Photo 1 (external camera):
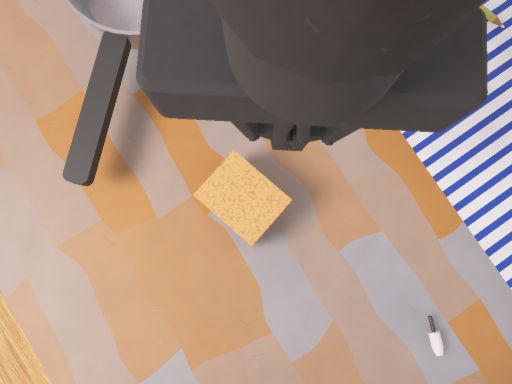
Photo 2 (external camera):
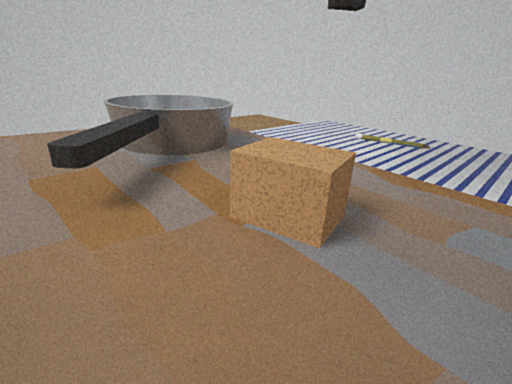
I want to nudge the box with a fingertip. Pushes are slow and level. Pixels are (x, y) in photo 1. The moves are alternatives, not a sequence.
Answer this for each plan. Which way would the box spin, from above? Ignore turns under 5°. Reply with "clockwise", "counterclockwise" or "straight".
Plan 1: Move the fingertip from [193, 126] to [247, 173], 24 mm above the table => clockwise
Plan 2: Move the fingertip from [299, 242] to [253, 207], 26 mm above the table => straight
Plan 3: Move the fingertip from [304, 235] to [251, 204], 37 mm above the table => straight
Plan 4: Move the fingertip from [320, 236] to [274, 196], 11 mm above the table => counterclockwise
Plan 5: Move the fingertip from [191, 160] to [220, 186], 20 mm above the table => straight
